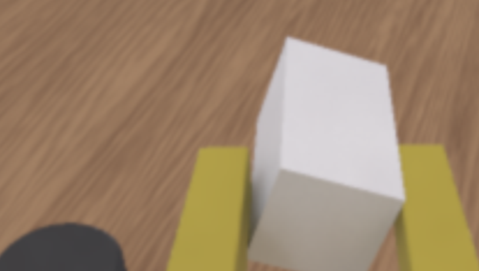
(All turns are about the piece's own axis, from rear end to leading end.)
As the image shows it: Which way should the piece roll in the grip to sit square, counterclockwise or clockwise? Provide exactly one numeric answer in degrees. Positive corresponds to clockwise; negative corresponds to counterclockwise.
-20

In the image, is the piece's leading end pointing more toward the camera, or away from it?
away

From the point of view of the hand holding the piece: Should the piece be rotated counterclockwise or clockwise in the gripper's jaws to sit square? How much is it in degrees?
counterclockwise, 20 degrees

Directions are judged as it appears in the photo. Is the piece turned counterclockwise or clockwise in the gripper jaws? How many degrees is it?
clockwise, 20 degrees

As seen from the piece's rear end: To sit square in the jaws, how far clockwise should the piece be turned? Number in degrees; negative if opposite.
-20
